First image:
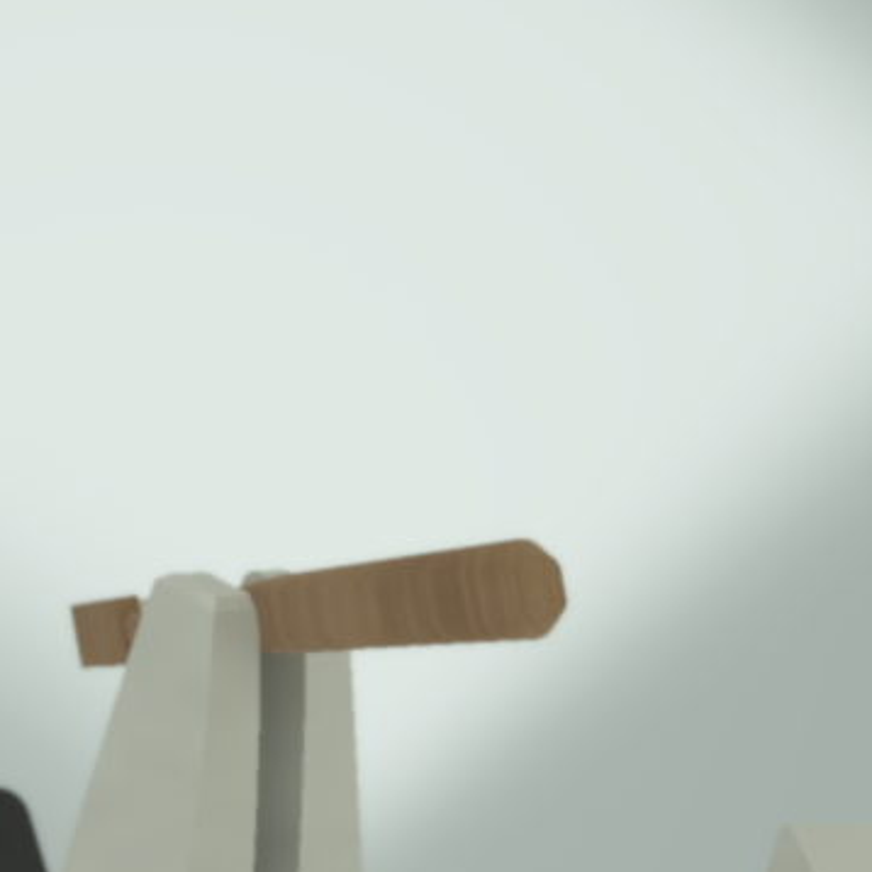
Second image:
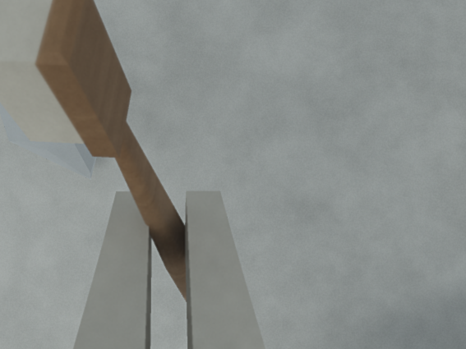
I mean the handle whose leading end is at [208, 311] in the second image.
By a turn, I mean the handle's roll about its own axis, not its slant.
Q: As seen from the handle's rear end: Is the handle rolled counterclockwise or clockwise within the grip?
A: Clockwise

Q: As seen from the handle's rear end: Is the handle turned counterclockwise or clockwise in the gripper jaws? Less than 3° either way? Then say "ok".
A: Clockwise

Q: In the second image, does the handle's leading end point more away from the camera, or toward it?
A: Away

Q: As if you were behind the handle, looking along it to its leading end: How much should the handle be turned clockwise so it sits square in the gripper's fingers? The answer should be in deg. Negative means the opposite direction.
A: -8
